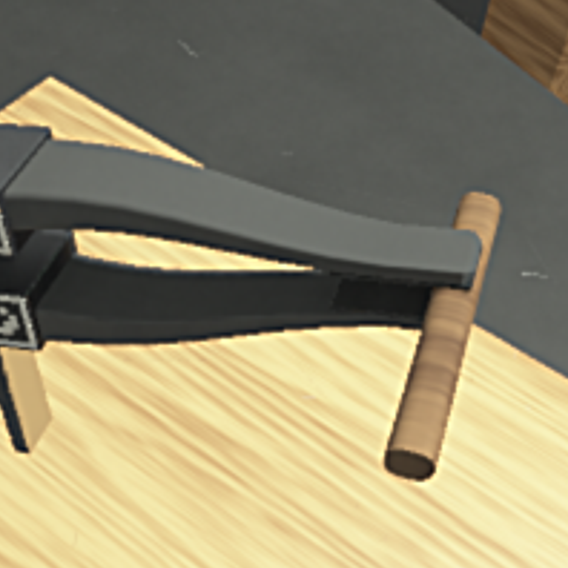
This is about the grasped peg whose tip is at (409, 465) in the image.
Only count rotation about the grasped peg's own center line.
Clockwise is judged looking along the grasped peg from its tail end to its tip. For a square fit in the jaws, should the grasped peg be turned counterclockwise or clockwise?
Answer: clockwise
